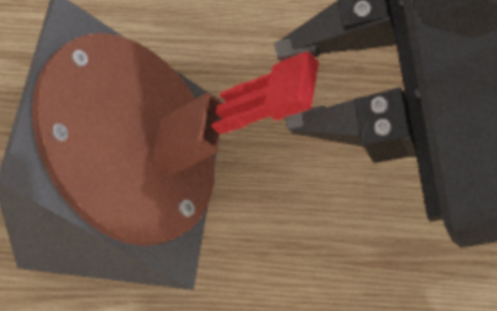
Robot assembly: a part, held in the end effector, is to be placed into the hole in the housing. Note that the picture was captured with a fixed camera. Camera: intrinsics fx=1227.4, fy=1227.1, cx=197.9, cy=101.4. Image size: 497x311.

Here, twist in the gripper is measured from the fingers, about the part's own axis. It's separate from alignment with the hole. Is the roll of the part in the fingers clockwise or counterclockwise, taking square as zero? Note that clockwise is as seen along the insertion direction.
clockwise
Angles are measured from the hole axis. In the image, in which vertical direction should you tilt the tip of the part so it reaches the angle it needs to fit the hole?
Down
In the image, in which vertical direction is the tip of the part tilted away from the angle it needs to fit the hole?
Up
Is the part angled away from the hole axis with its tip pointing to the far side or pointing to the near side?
near side
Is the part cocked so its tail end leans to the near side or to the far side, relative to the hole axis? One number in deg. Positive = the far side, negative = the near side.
2
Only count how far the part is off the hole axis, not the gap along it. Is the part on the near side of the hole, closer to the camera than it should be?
No
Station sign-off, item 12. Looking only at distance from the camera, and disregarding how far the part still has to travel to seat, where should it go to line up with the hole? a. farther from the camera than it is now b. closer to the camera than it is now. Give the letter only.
b
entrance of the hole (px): (213, 121)
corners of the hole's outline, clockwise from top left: (210, 96), (223, 104), (216, 147), (202, 138)
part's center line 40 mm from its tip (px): (301, 82)
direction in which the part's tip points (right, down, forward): [-0.73, 0.29, 0.62]
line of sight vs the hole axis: 49°
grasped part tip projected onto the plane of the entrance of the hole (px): (215, 115)
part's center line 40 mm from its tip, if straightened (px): (293, 72)
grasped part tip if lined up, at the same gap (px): (217, 118)
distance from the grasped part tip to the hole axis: 3 mm
